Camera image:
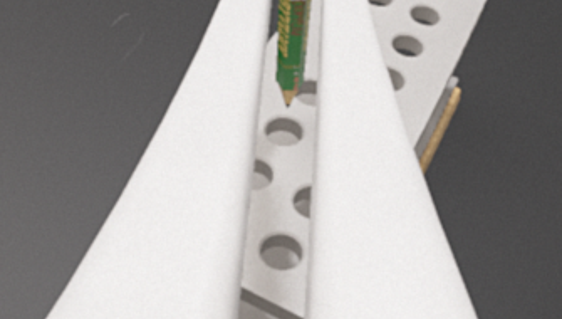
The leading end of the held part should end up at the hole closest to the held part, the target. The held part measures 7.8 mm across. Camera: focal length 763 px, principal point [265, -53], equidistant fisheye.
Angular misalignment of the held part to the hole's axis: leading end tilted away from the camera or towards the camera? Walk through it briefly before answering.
If it were straight, the held part would be seen about 42° from end-on
It's seen about 36° from end-on
Its rear end leans 42 - 36 = 6° towards the camera, so its leading end points away from the camera
Answer: Away
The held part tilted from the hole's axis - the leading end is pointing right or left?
Right
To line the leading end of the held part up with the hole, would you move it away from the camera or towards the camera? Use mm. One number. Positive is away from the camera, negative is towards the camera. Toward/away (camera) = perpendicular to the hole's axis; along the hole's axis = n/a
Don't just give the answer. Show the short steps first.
Leading end at [287, 107], hole at [284, 130]
Gap along the axis ≈ 3.5 mm
Pushed straight in, it lands at [286, 115]
Its miss has a component of 14.6 px away from the camera
Scale that way ≈ 2.67 px/mm
Offset = 14.6 / 2.67 = 5.5 mm
Answer: -5.5
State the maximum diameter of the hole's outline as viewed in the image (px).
38
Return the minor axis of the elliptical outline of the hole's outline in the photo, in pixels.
28
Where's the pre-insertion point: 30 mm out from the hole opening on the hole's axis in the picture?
[297, 54]
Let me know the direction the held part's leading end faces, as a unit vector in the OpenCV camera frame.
[-0.02, 0.74, 0.67]
